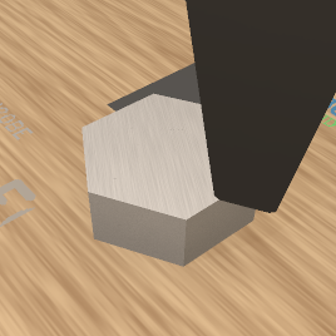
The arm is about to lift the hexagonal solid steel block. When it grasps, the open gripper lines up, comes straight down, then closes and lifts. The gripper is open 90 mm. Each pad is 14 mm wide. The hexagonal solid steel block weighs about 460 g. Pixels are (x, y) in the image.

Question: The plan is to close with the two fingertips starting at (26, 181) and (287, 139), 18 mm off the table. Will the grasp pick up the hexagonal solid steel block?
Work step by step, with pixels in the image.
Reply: Way in: clear.
The fingers overlap it by 5 mm from their tips.
Width at the pads: 56 mm
Once gripped, the pads press on it head-on.
Weight: about 460 g
Center of mass: (167, 173), 0 mm horizontally from the middle of where it's gripped
The pads can hold that.
Answer: Yes
